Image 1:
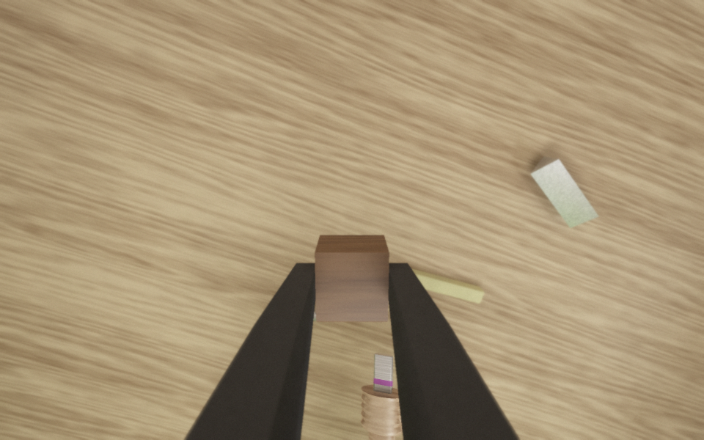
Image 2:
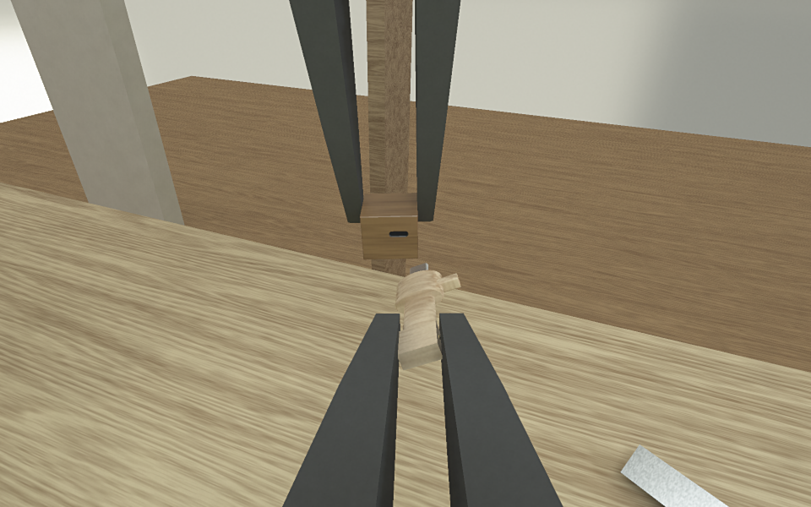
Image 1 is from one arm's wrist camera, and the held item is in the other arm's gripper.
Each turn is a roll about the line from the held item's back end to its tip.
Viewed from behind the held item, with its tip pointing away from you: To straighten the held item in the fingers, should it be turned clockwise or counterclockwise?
Clockwise
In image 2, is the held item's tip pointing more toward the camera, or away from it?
Away
